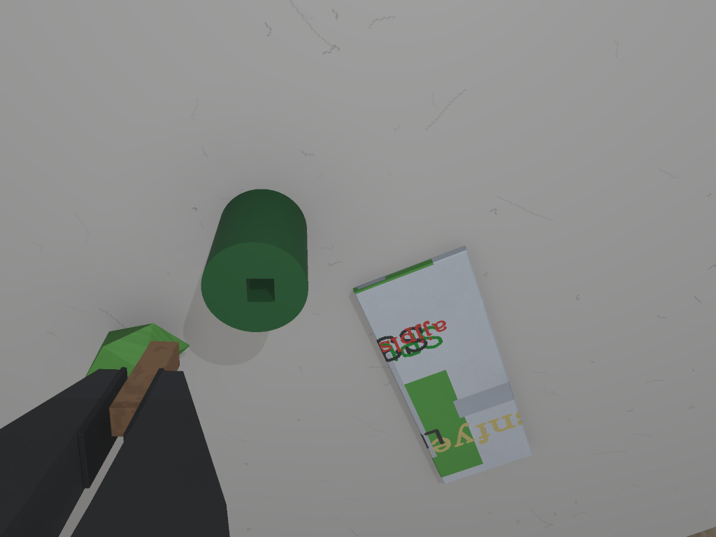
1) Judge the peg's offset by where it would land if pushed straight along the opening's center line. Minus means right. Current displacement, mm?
21.2 mm

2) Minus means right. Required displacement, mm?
-21.2 mm

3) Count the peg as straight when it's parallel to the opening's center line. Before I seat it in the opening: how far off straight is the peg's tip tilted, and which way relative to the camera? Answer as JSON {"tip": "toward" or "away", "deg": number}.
{"tip": "away", "deg": 9.2}

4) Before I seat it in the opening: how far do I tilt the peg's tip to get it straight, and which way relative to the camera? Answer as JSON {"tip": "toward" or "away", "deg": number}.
{"tip": "toward", "deg": 9.2}

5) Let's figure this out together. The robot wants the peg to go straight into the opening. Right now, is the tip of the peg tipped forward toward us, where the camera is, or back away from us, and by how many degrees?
Back away from us, 9.2 degrees.

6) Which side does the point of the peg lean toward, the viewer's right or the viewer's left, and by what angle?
The viewer's right, 4.1°

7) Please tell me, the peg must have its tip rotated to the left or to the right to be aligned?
To the left.

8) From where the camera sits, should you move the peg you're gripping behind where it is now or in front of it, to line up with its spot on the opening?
In front
